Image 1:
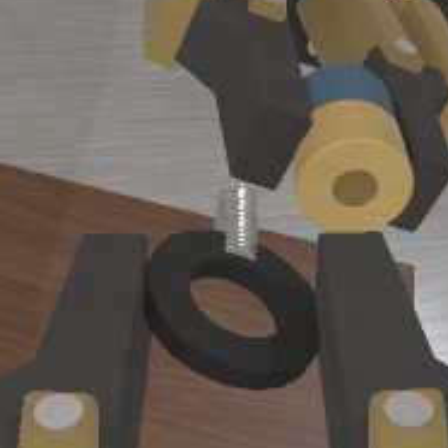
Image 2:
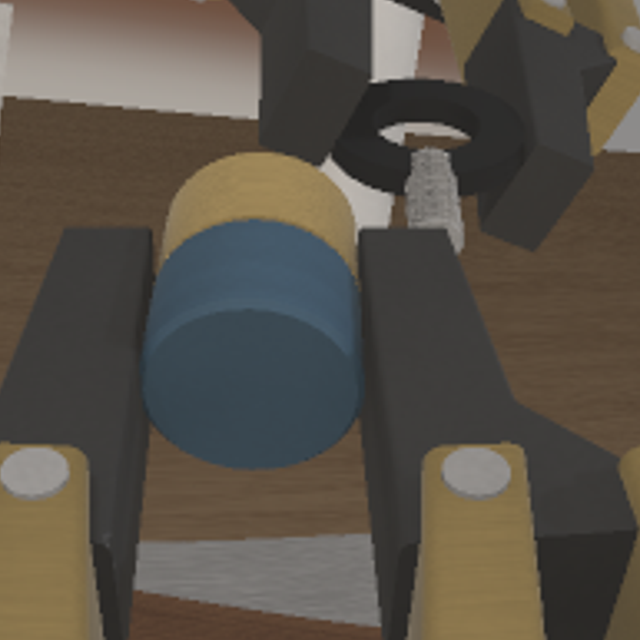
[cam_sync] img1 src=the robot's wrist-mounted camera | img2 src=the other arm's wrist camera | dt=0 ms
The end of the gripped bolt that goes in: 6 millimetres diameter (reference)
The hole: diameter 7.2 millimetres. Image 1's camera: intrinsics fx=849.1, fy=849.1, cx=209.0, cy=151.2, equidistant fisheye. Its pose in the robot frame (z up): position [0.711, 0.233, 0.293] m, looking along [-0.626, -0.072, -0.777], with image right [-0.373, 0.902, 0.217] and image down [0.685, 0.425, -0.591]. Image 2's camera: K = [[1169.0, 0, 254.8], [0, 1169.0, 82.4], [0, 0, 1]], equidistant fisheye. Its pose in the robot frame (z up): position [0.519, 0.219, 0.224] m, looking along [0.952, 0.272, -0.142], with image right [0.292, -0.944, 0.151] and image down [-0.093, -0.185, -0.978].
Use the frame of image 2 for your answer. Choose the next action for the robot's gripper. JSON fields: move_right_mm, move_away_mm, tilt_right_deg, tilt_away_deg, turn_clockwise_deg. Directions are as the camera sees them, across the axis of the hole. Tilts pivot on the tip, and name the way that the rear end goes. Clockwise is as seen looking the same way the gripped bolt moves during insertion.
{"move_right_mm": -17.5, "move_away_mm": -6.0, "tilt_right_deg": -2, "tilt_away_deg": 1, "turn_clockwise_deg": 0}
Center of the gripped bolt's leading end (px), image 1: [236, 198]
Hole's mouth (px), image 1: [355, 189]
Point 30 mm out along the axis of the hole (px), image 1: [382, 332]
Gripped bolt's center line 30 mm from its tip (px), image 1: [232, 347]
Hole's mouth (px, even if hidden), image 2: [261, 233]
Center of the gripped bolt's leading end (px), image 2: [436, 242]
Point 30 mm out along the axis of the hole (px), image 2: [270, 96]
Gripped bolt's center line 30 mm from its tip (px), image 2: [422, 108]
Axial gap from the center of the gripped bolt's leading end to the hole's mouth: 5.6 mm
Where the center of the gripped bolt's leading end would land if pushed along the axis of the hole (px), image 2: [441, 273]
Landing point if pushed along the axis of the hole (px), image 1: [236, 175]
